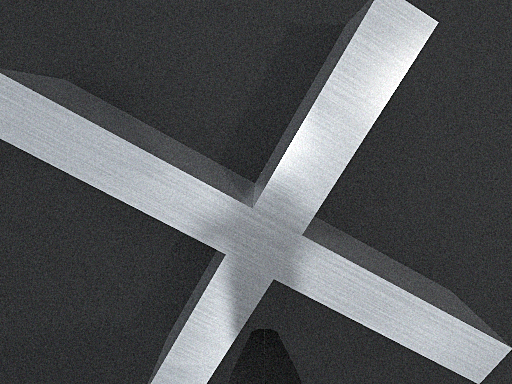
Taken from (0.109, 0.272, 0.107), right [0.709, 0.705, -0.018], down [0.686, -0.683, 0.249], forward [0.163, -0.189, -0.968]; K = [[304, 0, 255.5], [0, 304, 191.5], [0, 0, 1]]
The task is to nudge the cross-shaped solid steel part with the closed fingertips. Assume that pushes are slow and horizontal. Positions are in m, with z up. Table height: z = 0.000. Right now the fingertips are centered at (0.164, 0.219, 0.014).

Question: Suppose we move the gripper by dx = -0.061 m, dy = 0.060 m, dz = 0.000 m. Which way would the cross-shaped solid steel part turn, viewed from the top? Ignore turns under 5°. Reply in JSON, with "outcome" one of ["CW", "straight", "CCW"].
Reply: {"outcome": "CCW"}

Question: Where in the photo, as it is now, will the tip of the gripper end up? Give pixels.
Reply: (264, 79)

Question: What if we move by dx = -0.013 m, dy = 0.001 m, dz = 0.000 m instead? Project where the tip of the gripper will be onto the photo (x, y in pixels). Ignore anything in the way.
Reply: (240, 311)

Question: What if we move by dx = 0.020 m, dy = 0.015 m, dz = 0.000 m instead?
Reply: (333, 343)
